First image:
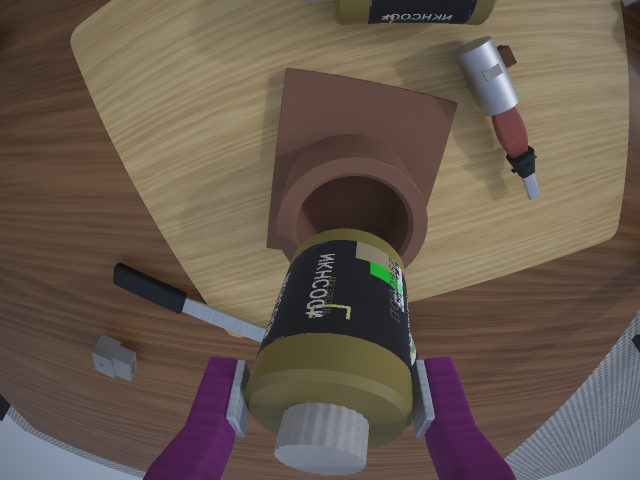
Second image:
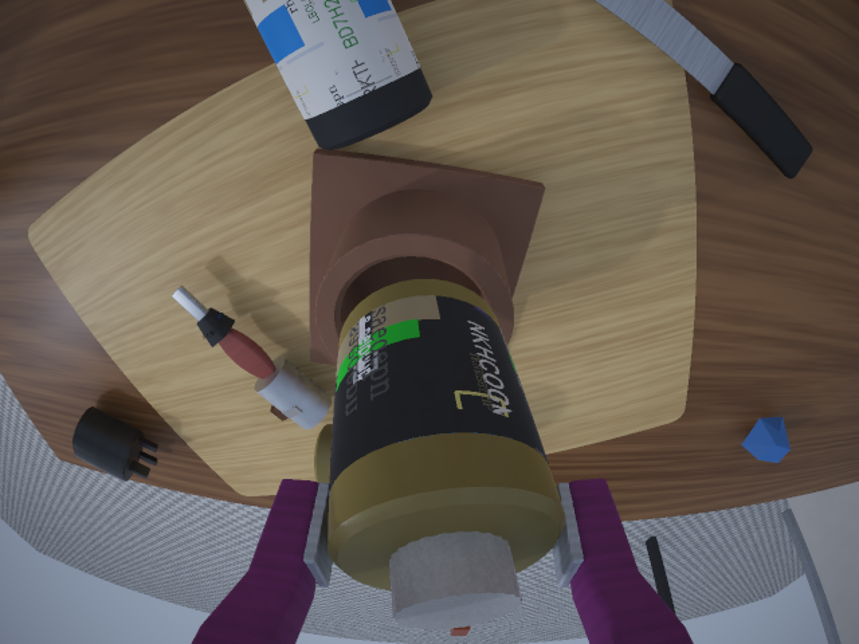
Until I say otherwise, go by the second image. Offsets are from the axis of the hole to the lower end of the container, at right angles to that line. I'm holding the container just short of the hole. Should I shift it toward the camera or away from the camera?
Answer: I should shift it away from the camera.
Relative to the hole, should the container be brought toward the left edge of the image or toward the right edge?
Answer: It should be brought toward the left edge.
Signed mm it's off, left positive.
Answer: -2 mm
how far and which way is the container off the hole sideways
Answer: 2 mm right
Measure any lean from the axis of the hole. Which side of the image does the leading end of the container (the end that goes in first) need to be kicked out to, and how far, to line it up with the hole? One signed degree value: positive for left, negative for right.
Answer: -7°
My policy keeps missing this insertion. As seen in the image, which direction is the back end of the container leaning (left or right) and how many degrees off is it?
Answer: Right, 7 degrees
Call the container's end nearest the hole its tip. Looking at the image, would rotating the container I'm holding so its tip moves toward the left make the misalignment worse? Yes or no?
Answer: Yes
